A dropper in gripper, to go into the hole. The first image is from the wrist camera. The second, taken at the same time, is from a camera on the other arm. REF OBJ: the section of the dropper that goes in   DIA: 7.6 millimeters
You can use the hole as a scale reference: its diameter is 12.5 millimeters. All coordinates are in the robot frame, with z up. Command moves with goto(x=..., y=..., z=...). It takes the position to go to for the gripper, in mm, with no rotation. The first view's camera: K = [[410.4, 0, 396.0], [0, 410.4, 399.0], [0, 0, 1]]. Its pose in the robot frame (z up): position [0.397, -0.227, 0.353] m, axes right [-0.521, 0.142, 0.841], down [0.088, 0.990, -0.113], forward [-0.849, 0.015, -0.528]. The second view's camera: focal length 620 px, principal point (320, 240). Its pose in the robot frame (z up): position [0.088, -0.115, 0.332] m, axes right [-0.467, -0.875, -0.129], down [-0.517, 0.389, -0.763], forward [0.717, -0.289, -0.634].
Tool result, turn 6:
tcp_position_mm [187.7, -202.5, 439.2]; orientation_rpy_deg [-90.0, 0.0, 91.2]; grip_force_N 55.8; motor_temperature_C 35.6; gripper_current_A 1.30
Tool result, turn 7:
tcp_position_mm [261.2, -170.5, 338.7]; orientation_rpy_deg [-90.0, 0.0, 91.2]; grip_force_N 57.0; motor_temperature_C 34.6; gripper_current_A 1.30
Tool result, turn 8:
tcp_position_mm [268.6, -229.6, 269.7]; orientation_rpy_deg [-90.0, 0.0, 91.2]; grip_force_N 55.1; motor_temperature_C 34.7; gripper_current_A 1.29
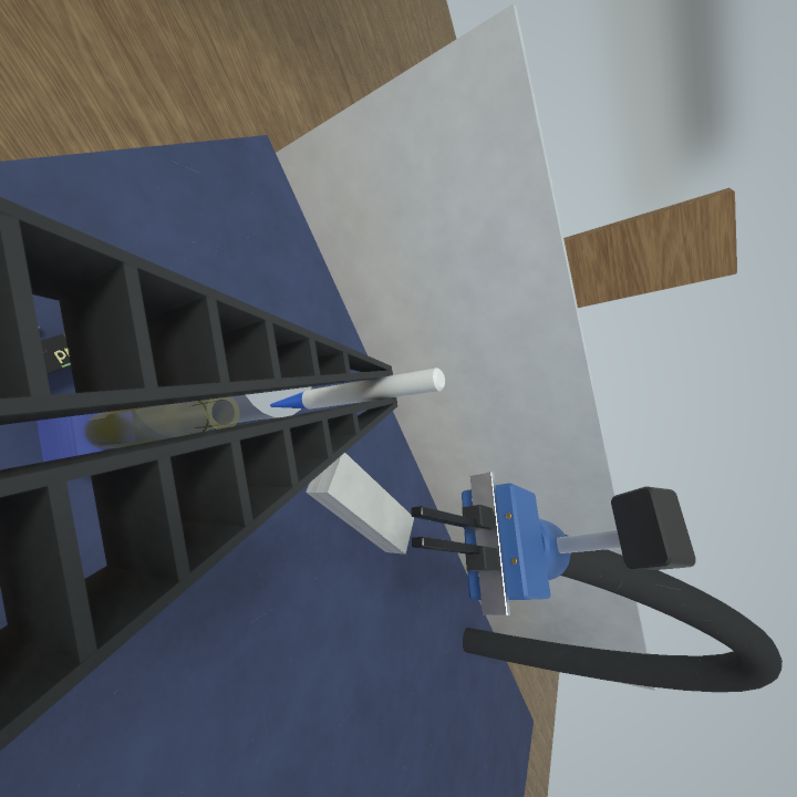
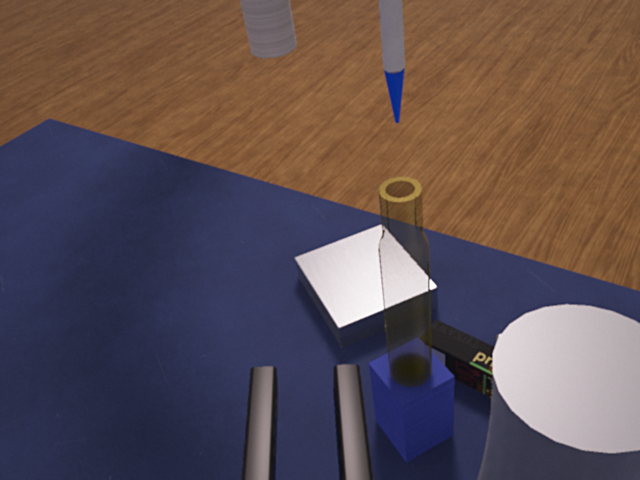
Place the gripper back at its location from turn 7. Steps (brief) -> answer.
Now at [268.6, -229.6, 269.7]
Move by [-7.4, 59.1, 69.0]
x: 268.6 - 7.4 = 261.2
y: -229.6 + 59.1 = -170.5
z: 269.7 + 69.0 = 338.7
So: goto(x=261.2, y=-170.5, z=338.7)

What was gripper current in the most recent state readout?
1.29 A

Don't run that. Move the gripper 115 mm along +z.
goto(x=268.6, y=-229.6, z=384.7)

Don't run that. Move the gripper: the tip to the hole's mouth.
goto(x=269.7, y=-229.8, z=237.0)
